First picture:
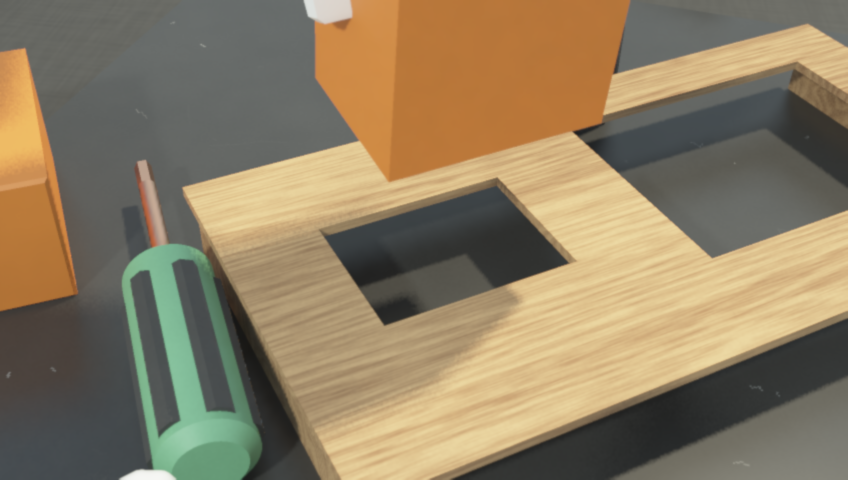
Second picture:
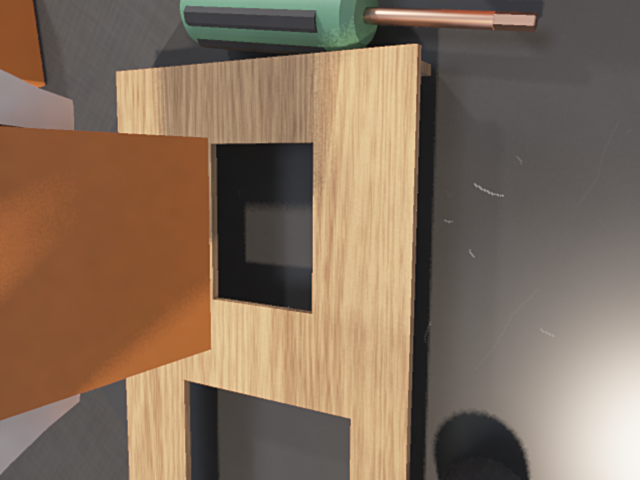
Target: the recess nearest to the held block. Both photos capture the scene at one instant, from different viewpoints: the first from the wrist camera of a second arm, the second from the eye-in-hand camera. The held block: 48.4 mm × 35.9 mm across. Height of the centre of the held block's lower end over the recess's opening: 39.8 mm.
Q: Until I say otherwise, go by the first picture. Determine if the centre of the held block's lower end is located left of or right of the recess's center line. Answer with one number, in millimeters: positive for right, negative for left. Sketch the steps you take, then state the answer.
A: Leading end at [456, 103], recess at [445, 244]
Gap along the axis ≈ 39.8 mm
Pushed straight in, it lands at [449, 249]
Its miss has a component of 4.2 px right
Scale that way ≈ 4.28 px/mm
Offset = 4.2 / 4.28 = 1.0 mm
Answer: 1.0
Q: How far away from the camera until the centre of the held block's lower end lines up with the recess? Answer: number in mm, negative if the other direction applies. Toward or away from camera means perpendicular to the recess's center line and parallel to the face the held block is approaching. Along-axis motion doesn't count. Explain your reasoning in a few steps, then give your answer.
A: The first picture: leading end at [456, 103], recess at [445, 244]
The second picture: leading end at [159, 239], recess at [259, 226]
Let g be the gap along the axis, d the offset away from the first picture's camera, and s the offset to the right in the first picture
s ≈ 1.0 mm
In the first picture it looks 29.6 mm out along the axis: 0.77 g + 0.64 d = 29.6
In the second picture it looks 24.6 mm out along the axis: 0.58 g - 0.63 d + 0.52 s = 24.6
Solving: g = 39.8 mm, d = -1.6 mm
Answer: 1.6
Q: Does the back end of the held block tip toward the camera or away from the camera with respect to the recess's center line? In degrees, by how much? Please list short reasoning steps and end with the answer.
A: If it were straight, the held block would be seen about 58° from end-on
It's seen about 53° from end-on
Its back end leans 58 - 53 = 5° toward the camera, so its leading end points away from the camera
Answer: Toward, 5°
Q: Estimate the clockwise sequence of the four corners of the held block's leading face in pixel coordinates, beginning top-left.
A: [321, 82], [511, 37], [594, 124], [390, 182]
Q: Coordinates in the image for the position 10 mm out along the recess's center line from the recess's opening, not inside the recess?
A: [447, 211]
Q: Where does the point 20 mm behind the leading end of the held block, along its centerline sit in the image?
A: [465, 21]
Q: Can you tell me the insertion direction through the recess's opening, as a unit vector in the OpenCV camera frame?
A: [-0.02, 0.77, 0.63]
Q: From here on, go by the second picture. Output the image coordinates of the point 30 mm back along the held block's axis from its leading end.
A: [44, 253]
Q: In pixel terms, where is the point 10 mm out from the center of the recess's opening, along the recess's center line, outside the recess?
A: [239, 229]
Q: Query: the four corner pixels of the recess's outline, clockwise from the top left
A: [210, 143], [313, 142], [312, 314], [212, 299]
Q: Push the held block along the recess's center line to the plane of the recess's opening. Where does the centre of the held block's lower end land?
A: [254, 225]
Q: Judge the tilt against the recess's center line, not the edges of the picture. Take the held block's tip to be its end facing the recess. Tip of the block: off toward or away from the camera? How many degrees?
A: Toward, 6°
